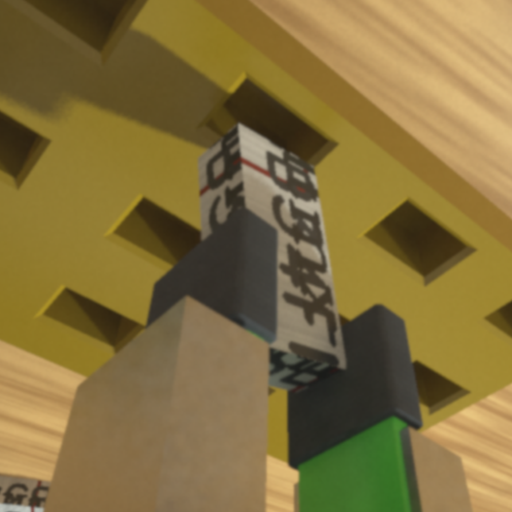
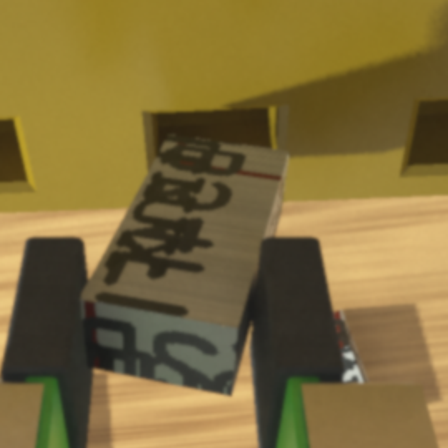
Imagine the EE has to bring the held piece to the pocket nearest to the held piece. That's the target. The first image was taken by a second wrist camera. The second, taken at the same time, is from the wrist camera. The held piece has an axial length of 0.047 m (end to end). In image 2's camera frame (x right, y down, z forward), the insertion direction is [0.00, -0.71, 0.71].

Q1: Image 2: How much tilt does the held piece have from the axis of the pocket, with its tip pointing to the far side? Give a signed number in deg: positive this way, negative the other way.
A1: 8
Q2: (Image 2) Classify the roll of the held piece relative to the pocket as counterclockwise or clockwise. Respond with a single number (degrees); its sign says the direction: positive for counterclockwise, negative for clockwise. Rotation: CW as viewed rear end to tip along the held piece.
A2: -3
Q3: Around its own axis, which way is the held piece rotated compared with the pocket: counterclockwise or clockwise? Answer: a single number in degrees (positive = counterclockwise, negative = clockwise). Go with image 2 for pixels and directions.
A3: -3
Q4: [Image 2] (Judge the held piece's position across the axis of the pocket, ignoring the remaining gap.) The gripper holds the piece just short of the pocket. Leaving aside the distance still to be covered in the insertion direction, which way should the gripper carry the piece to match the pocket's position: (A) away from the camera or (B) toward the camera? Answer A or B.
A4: A
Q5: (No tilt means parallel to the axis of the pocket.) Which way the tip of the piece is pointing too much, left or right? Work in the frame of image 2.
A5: It points too much to the right.
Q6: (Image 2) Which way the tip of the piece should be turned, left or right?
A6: It should be turned to the left.
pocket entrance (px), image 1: (267, 136)
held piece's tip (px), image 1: (257, 162)
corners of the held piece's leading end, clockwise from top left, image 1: (197, 158), (238, 123), (314, 167), (273, 196)
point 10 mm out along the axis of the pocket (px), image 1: (266, 163)
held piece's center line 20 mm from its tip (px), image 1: (265, 242)
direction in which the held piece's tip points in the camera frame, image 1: [-0.10, -0.86, 0.49]
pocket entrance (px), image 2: (215, 147)
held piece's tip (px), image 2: (226, 174)
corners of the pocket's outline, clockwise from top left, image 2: (150, 117), (279, 111), (276, 176), (156, 181)
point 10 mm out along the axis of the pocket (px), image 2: (217, 180)
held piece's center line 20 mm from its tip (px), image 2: (201, 236)
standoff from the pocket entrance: 9.8 mm
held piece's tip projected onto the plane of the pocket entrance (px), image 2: (223, 141)
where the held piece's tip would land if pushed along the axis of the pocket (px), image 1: (258, 137)
